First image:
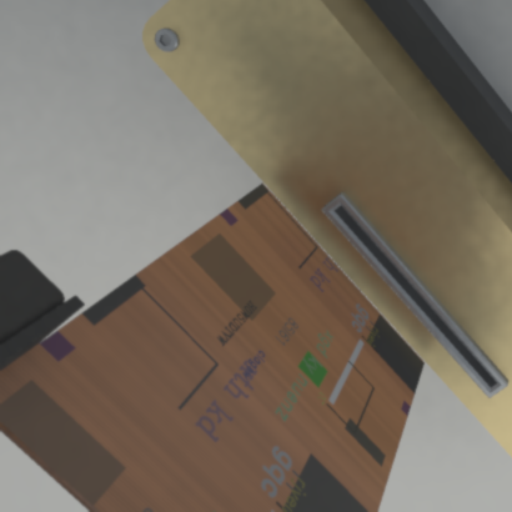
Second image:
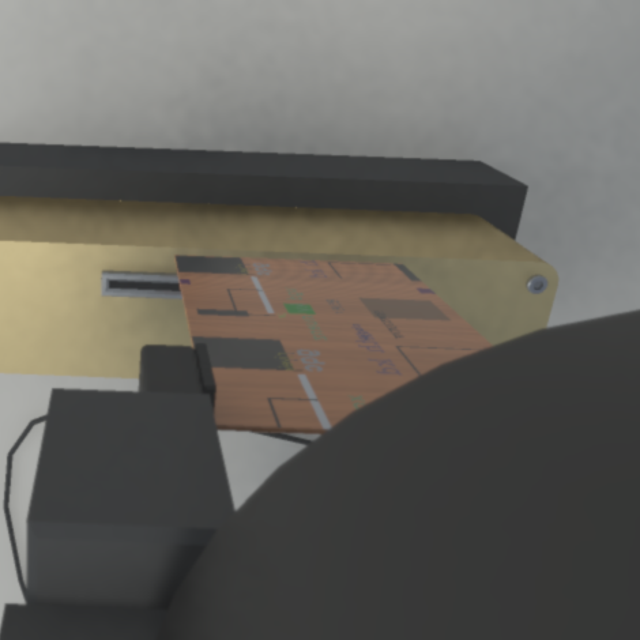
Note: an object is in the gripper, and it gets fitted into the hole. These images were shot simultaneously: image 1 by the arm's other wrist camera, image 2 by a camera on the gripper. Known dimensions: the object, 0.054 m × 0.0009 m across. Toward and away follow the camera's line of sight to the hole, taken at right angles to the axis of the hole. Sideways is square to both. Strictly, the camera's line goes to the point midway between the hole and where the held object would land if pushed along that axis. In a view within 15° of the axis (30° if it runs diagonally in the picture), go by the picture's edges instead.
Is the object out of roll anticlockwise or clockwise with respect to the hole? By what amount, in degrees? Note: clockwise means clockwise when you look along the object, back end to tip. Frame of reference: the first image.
0°
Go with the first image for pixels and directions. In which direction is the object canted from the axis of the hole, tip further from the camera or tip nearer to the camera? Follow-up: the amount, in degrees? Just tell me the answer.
Nearer, 2°
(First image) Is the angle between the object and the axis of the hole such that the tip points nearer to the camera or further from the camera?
Nearer
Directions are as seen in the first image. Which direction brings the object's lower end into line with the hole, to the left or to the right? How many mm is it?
Right, 17.0 mm
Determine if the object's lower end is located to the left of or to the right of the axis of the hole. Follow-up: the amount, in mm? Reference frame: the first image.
Left, 17.0 mm
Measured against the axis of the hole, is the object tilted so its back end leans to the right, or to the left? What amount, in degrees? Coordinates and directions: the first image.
Left, 1°
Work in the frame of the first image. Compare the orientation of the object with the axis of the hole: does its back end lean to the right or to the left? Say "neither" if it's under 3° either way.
neither
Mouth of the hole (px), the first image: [418, 301]
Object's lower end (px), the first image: [345, 276]
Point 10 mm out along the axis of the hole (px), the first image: [412, 319]
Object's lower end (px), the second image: [288, 260]
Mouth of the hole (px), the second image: [222, 290]
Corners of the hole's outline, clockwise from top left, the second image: [110, 281], [335, 290], [333, 298], [109, 289]
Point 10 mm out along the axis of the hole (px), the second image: [226, 305]
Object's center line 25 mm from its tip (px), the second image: [310, 294]
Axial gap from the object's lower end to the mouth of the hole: 1.2 mm
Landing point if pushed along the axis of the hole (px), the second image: [287, 259]
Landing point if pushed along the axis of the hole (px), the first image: [346, 274]
